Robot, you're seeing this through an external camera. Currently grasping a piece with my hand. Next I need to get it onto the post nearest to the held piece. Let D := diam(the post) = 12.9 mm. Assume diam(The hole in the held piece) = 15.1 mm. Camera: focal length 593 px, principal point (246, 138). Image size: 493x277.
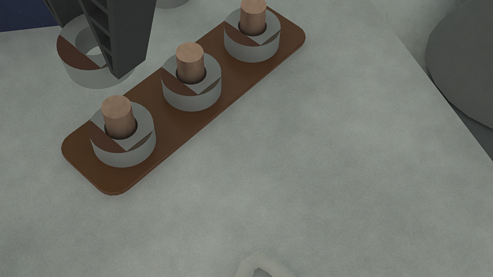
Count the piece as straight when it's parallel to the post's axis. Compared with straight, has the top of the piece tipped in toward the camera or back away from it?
It has tipped 3 degrees in toward the camera.
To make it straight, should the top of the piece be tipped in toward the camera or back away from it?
It should be tipped 3 degrees back away from the camera.
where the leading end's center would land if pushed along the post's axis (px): (112, 100)
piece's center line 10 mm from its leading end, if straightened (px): (98, 42)
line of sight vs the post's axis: 39°
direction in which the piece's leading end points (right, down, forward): [0.03, 0.51, 0.86]
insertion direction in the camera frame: [-0.03, 0.57, 0.82]
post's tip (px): (116, 106)
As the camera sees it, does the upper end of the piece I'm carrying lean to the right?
No
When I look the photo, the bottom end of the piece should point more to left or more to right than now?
left
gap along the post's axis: 26 mm
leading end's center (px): (102, 59)
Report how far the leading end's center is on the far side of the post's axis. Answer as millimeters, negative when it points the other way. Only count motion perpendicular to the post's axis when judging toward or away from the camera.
4
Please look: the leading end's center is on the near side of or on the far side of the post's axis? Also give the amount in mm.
4 mm to the far side
